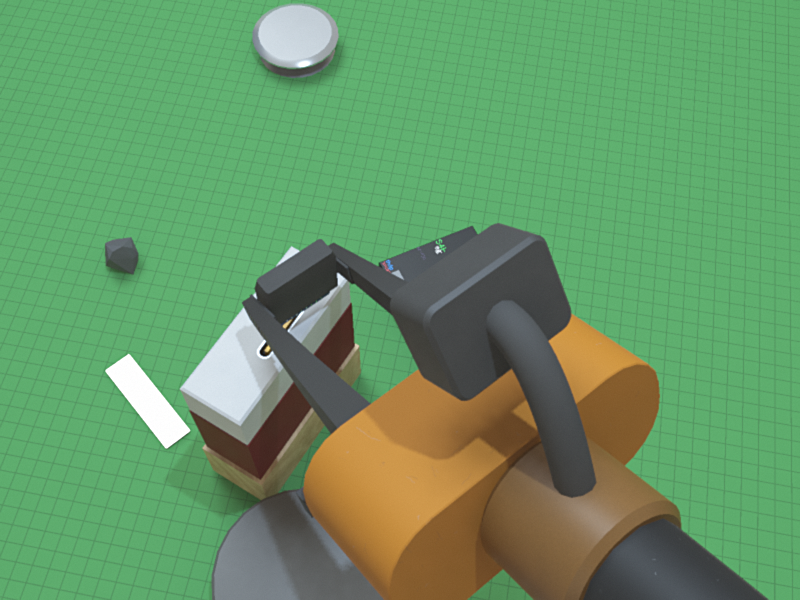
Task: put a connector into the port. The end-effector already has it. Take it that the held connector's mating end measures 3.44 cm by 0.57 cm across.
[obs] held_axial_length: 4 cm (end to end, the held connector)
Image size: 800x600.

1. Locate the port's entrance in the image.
[281, 329]
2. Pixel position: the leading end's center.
[301, 307]
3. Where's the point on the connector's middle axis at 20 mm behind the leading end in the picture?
[298, 287]
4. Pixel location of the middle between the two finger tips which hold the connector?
[290, 278]
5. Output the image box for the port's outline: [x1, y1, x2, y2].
[256, 301, 305, 358]
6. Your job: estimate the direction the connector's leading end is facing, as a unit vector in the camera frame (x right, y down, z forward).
[-0.02, 0.48, 0.88]
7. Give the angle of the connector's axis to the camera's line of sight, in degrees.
28 deg
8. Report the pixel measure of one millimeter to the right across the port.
2.0
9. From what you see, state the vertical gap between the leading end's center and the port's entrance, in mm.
8 mm
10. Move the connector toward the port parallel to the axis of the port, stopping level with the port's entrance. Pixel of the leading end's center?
[302, 314]
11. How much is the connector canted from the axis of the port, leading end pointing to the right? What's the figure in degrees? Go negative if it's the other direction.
0
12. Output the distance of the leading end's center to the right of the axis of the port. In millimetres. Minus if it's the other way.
+11
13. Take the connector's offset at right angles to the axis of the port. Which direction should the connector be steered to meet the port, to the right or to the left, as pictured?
It should be steered to the left.
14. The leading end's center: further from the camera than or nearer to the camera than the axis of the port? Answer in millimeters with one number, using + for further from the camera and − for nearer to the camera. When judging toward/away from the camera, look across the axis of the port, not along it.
+6
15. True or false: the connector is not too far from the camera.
False
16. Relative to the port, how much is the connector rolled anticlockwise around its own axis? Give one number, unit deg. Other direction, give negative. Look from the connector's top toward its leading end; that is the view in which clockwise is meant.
-20
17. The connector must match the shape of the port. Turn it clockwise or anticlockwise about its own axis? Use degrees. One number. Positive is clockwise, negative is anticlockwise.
-20
